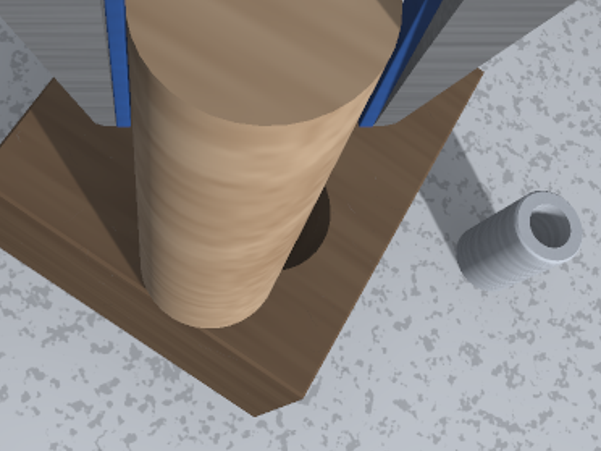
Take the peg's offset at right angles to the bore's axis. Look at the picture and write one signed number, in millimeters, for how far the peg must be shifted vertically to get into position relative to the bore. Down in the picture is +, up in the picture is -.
-17 mm

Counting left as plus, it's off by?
15 mm

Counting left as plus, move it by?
-15 mm

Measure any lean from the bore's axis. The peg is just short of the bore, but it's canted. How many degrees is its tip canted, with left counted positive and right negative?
-12.0°

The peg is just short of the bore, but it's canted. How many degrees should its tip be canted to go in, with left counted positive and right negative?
+12.0°

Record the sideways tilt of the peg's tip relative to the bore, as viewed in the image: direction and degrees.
Right, 12.0°
